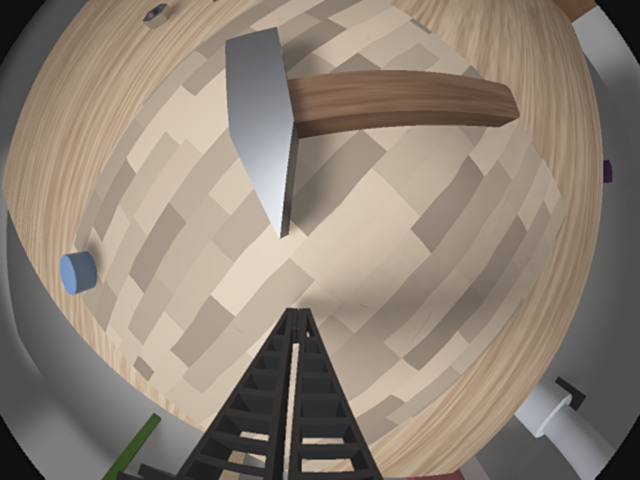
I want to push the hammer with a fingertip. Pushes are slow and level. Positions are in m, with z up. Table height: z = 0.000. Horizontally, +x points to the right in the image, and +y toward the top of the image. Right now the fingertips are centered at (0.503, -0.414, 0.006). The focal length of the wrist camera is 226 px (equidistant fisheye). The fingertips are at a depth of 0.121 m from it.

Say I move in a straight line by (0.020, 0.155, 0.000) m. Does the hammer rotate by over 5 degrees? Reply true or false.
true

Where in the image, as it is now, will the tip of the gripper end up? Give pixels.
(332, 58)

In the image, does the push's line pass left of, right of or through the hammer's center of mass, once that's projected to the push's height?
Right of it

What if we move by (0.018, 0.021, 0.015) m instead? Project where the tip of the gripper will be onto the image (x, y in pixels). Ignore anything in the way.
(332, 289)

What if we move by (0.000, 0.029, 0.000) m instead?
(297, 266)

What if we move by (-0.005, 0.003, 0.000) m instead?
(290, 311)
